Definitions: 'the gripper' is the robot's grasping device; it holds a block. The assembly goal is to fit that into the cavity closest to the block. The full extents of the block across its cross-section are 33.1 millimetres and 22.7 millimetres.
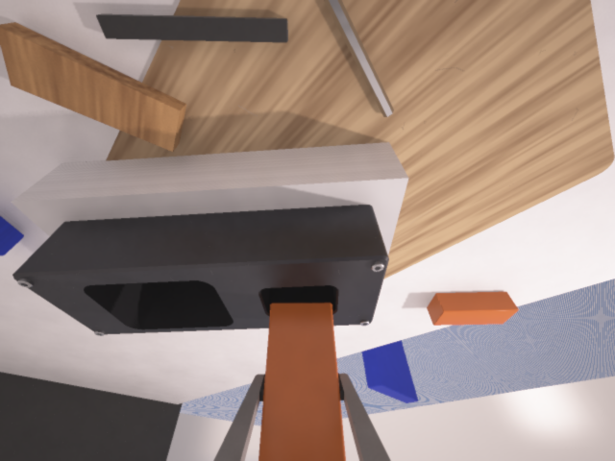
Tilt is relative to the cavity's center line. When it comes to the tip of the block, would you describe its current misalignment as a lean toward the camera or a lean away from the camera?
Toward

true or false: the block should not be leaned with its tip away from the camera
false

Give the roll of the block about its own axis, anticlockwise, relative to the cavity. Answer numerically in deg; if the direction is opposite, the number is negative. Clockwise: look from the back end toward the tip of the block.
-4

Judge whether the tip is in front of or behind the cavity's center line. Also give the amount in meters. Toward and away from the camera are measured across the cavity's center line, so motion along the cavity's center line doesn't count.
0.008 m behind

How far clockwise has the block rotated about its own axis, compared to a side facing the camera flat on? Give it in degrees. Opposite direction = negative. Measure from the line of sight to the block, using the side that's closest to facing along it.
0

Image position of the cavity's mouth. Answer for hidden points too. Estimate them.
(299, 302)

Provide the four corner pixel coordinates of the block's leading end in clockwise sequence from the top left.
(271, 303), (330, 302), (327, 318), (275, 319)

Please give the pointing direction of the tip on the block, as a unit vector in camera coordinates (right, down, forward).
[-0.01, -0.75, 0.66]

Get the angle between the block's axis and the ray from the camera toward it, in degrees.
65

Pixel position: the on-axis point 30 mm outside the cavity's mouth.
(299, 360)

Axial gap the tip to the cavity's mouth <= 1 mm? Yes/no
yes

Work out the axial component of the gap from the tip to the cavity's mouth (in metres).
0.001

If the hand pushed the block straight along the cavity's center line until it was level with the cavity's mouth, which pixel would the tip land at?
(301, 310)
